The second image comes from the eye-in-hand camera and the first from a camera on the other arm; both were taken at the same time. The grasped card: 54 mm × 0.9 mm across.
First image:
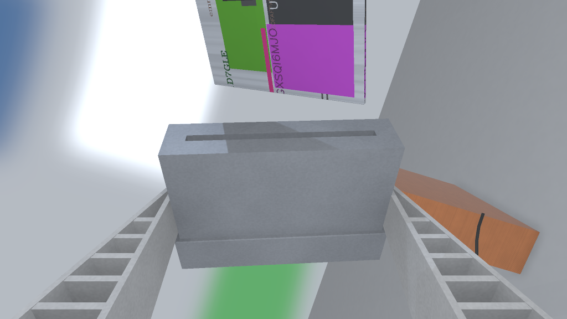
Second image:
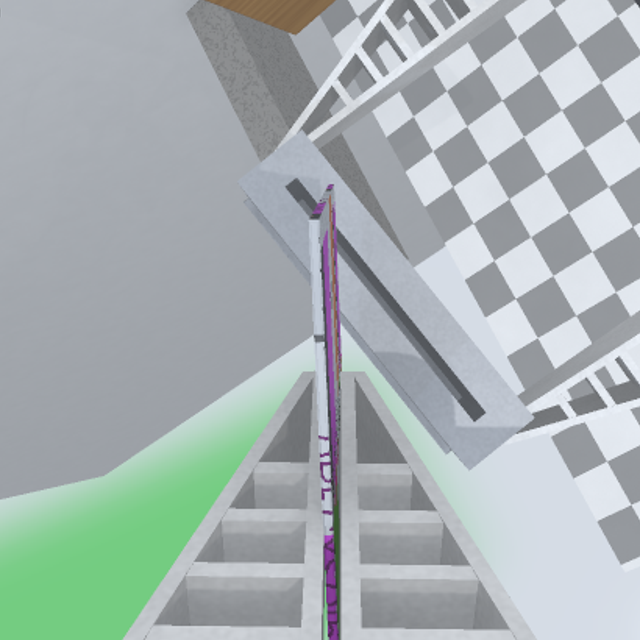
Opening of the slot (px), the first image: (282, 135)
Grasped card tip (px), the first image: (280, 93)
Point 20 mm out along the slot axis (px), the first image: (282, 71)
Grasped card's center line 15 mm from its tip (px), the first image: (274, 43)
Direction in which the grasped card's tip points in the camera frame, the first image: [0.12, 0.84, 0.53]
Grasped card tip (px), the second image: (338, 337)
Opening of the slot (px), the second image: (385, 299)
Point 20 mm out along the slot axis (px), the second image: (391, 297)
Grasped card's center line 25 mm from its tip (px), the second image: (336, 368)
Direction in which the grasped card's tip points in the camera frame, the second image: [0.02, -0.14, 0.99]
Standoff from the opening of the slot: 8.1 mm
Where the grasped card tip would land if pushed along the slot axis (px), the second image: (338, 336)
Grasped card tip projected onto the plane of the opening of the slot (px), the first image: (280, 115)

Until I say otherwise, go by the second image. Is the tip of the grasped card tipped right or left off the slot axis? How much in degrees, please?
0.9° right

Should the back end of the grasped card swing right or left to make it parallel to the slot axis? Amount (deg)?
0.9° right

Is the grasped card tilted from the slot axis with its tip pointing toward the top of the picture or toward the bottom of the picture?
Up

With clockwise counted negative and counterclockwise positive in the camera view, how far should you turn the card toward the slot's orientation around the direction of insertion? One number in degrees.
+36.4°

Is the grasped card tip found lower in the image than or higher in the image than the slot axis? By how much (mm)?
6.8 mm lower

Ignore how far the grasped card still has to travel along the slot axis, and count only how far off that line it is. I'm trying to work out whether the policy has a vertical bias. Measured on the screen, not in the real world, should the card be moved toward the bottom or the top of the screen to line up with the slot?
Top

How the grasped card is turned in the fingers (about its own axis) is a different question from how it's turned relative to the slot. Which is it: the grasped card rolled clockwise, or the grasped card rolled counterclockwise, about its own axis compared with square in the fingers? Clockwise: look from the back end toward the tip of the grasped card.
Counterclockwise
